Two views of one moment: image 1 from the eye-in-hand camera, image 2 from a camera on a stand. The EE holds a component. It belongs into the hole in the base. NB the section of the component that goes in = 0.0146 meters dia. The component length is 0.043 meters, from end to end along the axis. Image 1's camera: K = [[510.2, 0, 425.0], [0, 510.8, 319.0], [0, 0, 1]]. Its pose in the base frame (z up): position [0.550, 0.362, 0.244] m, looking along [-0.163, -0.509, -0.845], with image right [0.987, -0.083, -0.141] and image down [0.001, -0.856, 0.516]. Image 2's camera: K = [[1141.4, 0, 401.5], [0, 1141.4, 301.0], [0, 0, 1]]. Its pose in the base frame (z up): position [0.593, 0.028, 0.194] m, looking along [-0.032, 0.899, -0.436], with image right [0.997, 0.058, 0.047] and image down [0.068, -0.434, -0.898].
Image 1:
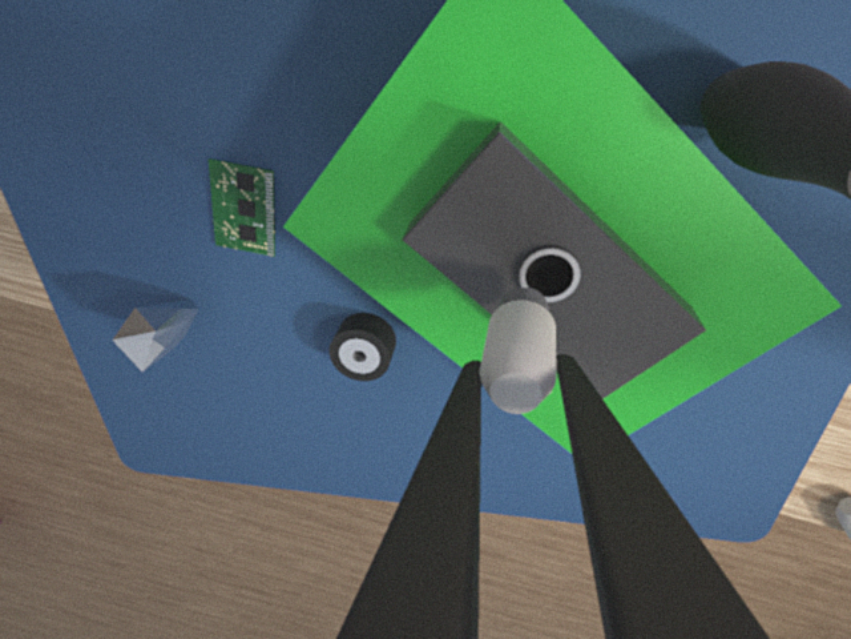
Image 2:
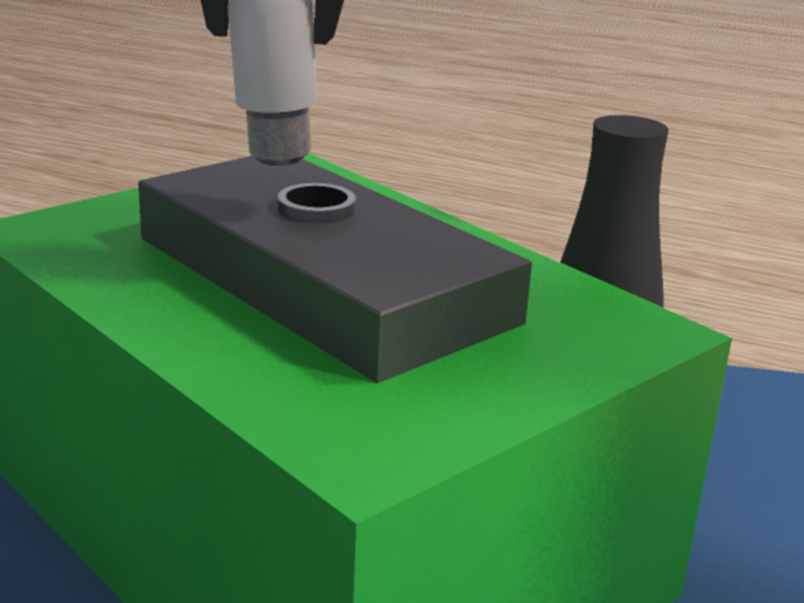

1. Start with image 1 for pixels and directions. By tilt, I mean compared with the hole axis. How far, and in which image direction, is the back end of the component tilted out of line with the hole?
4° to the left
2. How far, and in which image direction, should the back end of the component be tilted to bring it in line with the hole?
4° to the right
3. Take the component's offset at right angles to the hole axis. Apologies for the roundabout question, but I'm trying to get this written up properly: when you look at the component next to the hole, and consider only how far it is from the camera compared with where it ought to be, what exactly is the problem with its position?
It's too far from the camera
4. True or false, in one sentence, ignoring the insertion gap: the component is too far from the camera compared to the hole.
True, it is too far from the camera.
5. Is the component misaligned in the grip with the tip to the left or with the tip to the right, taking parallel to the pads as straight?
Right
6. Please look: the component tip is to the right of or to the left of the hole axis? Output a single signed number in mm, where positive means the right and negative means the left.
-8.5
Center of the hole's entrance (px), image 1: (549, 276)
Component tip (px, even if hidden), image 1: (524, 305)
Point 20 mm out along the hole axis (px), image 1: (553, 307)
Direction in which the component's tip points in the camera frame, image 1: [0.21, -0.51, 0.83]
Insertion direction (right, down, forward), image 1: [0.14, -0.52, 0.84]
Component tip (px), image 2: (280, 158)
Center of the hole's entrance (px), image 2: (316, 196)
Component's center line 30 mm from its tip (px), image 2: (272, 31)
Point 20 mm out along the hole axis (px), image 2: (318, 116)
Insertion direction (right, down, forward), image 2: [-0.05, 0.90, 0.44]
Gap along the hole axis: 10.6 mm
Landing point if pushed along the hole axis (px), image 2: (280, 201)
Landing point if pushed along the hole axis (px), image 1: (523, 289)
